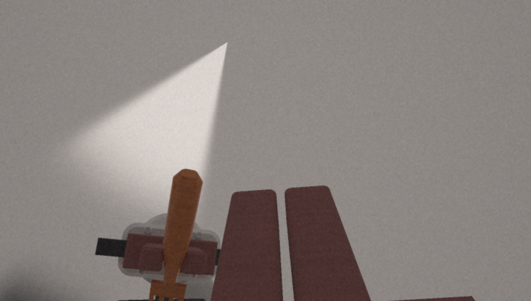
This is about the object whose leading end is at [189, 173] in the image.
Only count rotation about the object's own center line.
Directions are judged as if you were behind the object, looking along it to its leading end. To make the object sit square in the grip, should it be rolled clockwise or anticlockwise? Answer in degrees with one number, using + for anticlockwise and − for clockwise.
-5

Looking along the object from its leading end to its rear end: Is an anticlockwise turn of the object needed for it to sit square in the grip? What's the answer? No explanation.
Yes
